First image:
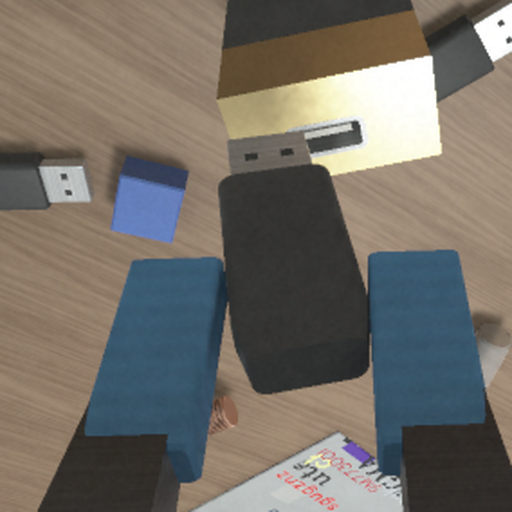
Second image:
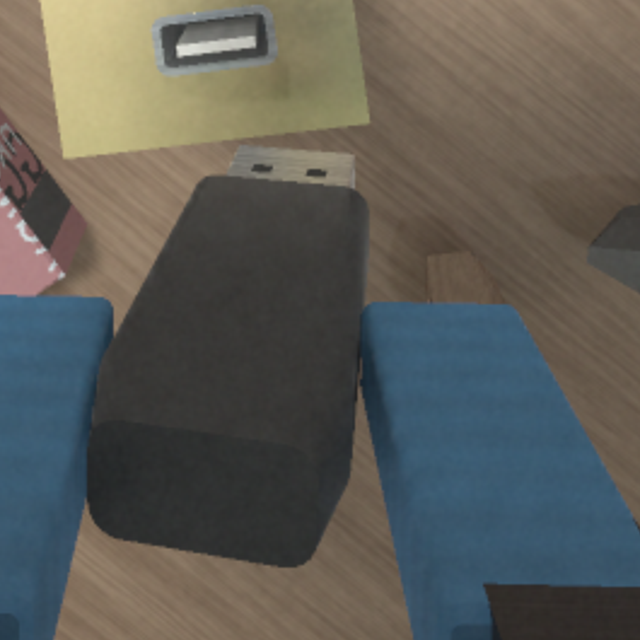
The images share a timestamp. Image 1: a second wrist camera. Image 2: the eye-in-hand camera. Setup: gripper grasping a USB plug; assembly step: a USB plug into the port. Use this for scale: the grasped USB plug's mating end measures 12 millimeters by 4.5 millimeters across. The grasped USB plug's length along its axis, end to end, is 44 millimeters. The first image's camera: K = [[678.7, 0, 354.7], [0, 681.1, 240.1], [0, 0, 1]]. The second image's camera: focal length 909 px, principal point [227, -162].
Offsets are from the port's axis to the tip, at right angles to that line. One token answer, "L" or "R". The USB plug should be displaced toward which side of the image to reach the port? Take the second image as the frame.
L
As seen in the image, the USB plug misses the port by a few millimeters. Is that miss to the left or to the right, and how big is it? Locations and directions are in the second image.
To the right, 11.4 mm
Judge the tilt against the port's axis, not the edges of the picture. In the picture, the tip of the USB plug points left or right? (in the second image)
right
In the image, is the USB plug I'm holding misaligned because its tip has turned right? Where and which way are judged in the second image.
Yes
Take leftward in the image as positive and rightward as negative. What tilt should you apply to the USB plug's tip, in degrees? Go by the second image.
6°
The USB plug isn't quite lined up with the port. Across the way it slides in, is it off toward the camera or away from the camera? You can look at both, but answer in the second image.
away
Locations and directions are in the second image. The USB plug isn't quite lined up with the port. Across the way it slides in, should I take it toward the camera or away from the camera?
toward
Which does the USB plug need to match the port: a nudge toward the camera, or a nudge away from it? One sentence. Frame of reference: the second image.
It needs a nudge toward the camera.
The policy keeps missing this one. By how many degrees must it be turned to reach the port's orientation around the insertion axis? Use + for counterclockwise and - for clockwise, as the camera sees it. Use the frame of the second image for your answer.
9°
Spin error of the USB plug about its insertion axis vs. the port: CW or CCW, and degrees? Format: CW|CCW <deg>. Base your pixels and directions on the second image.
CW 9
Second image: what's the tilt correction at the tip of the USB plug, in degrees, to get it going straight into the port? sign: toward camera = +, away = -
-2°
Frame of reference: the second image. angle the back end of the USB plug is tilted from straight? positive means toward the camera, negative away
-2°
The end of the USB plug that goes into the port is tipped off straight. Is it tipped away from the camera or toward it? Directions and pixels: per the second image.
toward
